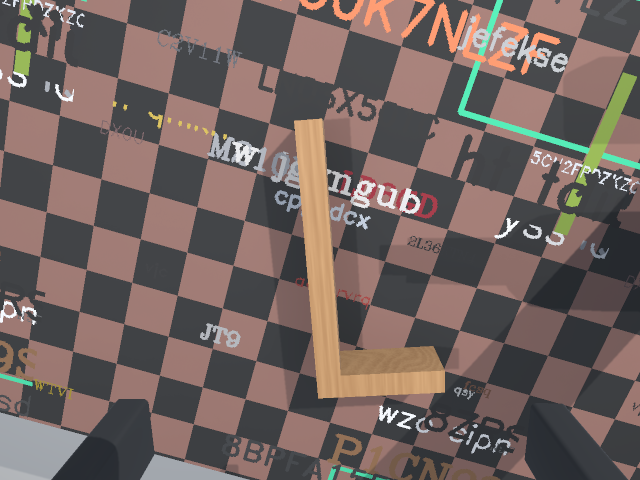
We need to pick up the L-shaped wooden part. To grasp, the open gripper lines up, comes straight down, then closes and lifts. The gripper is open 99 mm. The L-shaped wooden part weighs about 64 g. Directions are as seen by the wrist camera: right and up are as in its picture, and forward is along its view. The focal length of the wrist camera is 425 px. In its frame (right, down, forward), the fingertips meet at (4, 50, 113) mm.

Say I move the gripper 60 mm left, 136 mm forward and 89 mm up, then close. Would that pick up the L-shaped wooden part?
No

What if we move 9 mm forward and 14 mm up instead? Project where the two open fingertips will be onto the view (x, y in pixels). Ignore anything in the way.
(164, 366) and (511, 368)

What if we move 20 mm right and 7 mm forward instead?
(231, 416) and (586, 420)
